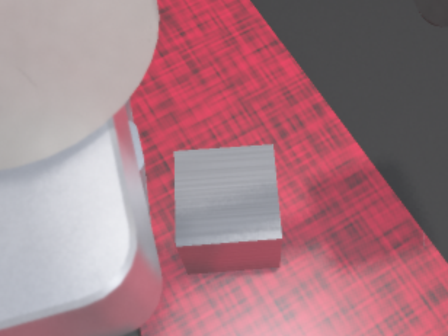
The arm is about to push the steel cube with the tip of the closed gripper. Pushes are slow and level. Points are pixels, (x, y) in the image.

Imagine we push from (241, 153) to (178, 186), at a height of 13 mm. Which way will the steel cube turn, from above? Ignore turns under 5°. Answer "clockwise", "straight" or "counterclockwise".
counterclockwise
